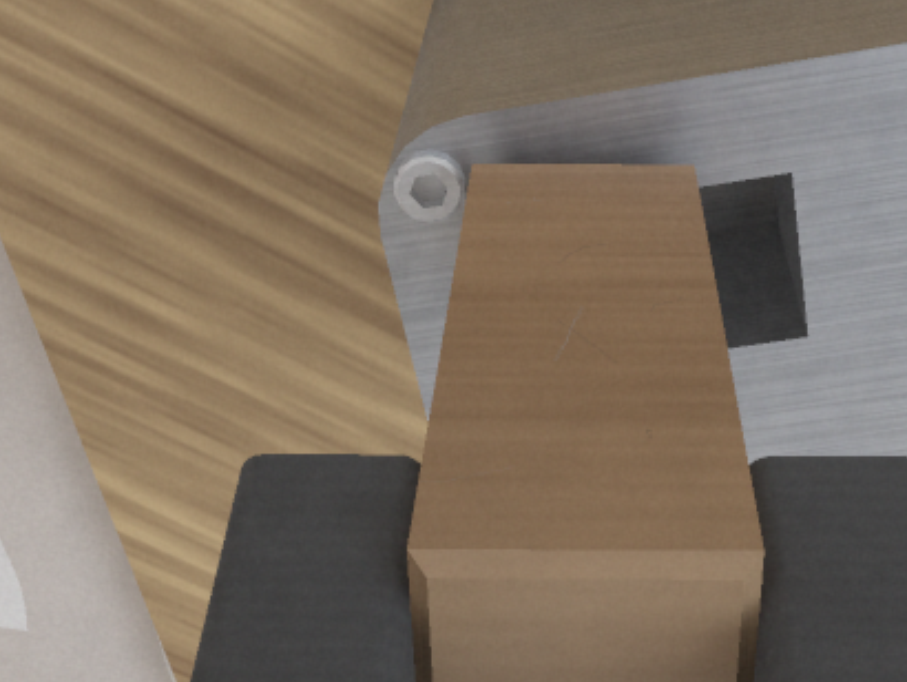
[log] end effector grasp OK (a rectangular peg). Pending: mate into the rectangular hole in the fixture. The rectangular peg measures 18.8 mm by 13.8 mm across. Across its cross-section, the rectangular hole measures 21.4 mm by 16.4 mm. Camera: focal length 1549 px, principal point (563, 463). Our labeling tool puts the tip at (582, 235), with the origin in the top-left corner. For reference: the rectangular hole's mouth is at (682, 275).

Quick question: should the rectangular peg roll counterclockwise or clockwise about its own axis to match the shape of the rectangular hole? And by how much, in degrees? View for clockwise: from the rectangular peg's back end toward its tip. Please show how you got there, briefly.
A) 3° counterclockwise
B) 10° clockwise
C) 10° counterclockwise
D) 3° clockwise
Across its tip, its midline runs from (487, 235) to (677, 235)
Matched to the rectangular hole, that would run from (489, 249) to (676, 220)
So it's rolled about 10° clockwise
=> C
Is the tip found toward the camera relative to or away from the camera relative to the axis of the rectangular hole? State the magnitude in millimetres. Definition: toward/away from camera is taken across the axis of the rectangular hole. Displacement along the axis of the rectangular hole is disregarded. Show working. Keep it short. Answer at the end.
Tip at (582, 235), rectangular hole at (682, 275)
Gap along the axis ≈ 3.3 mm
Pushed straight in, it lands at (582, 220)
Its miss has a component of 63.4 px toward the camera
Scale that way ≈ 10.21 px/mm
Offset = 63.4 / 10.21 = 6.2 mm
=> Toward, 6.2 mm
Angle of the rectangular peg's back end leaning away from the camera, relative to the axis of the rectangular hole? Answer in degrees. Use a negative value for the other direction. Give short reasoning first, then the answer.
If it were straight, the rectangular peg would be seen about 24° from end-on
It's seen about 23° from end-on
Its back end leans 24 - 23 = 1° toward the camera, so its tip points away from the camera
=> -1
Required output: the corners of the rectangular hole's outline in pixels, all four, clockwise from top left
(551, 210), (792, 172), (808, 337), (581, 370)
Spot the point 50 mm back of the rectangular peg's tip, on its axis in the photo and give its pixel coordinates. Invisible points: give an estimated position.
(584, 562)
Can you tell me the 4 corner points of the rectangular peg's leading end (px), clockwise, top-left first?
(486, 171), (680, 172), (675, 296), (489, 295)
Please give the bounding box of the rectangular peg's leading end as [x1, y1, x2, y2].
[486, 171, 680, 296]
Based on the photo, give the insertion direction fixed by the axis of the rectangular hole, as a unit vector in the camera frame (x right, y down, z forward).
[0.01, -0.54, 0.84]
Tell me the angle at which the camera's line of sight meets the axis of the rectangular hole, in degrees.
26°
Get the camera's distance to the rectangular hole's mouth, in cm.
14.2 cm
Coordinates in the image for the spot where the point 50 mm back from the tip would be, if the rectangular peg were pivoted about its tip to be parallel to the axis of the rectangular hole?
(586, 578)
